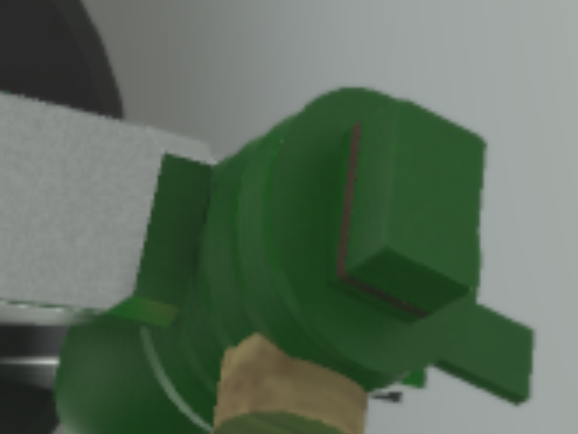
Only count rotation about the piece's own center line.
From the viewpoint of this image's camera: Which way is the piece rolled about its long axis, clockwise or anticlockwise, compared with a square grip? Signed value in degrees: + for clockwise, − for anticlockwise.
11
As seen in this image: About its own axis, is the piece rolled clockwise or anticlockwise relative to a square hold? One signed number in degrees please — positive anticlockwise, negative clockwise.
-11
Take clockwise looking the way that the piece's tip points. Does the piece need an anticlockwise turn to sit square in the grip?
no
